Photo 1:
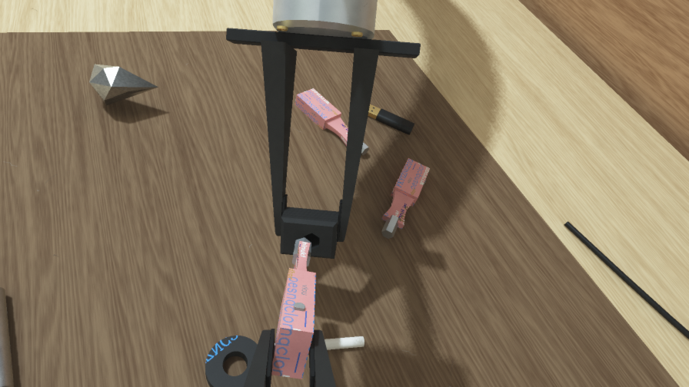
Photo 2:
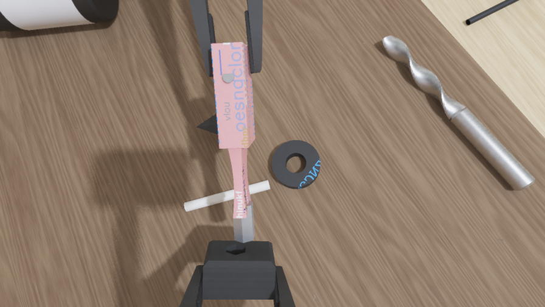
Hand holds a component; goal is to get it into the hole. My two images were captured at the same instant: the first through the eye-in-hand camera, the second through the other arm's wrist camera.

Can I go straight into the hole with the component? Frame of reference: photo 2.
Not yet. Tilt the component's back end 6 degrees right, pivoting on its tip. Twist it 9 degrees counterclockwise, as seen from its back end. Move the component 3.7 mm left. Then slide it straight in.
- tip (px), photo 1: (302, 245)
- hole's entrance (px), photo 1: (311, 241)
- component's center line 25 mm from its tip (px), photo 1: (300, 270)
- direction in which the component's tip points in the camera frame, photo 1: [-0.04, -0.35, 0.94]
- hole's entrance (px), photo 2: (235, 249)
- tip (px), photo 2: (244, 238)
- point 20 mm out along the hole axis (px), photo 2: (237, 206)
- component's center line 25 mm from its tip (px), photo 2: (241, 182)
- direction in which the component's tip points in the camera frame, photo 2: [0.04, 0.98, 0.21]
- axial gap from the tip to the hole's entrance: 5.5 mm
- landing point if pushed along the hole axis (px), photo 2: (244, 249)
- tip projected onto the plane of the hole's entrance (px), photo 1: (304, 240)
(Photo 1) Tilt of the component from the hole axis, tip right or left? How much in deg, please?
left, 6 degrees
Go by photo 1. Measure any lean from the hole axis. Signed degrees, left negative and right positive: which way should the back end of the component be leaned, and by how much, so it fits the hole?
-6°
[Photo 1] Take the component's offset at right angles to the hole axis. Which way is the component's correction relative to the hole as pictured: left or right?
Right
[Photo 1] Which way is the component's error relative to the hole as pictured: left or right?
Left
